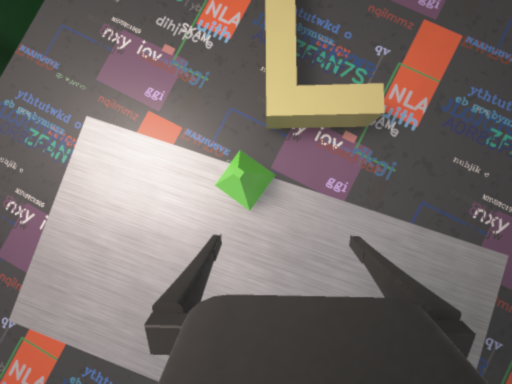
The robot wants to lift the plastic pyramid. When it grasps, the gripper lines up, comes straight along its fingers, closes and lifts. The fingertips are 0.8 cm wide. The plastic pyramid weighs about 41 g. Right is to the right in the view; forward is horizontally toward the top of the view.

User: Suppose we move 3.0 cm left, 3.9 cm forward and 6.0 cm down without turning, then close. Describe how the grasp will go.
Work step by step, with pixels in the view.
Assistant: Open fingertips: (204, 187) and (291, 187)
Their height above the table: 2.5 cm
Way in: clear.
The fingers overlap it by 1.4 cm from their tips.
They meet a corner or a slope.
That's too steep for friction to hold.
Answer: It slips out as the fingers close.
